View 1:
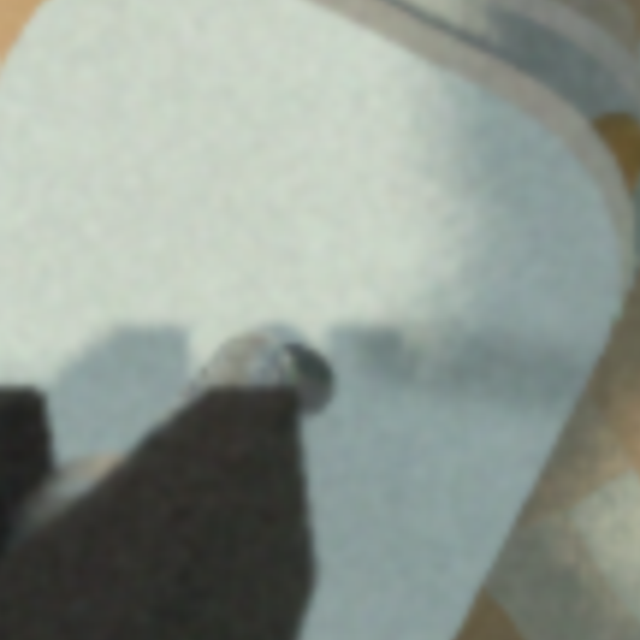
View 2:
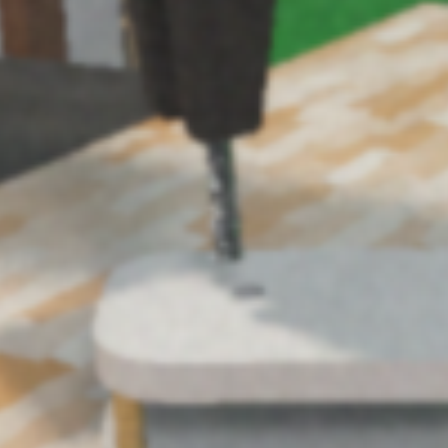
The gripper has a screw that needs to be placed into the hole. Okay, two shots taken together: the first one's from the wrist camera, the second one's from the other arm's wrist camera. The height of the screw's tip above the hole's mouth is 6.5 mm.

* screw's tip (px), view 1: (255, 368)
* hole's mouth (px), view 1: (294, 381)
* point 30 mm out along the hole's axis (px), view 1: (131, 587)
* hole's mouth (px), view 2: (249, 291)
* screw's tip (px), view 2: (229, 259)
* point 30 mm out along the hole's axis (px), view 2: (244, 115)
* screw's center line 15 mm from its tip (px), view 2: (221, 171)
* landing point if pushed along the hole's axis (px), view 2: (230, 296)
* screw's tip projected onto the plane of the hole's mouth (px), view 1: (286, 332)
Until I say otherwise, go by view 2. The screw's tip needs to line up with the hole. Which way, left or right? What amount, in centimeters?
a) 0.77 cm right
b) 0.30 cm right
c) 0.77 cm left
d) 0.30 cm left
b
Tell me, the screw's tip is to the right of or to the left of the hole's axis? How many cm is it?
left, 0.30 cm
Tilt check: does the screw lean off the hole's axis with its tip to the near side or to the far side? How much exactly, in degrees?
near side, 2 deg
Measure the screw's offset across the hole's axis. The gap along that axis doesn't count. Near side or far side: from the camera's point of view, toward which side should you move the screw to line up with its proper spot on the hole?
Far side
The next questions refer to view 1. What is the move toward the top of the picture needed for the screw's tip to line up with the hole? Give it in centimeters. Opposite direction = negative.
-0.34
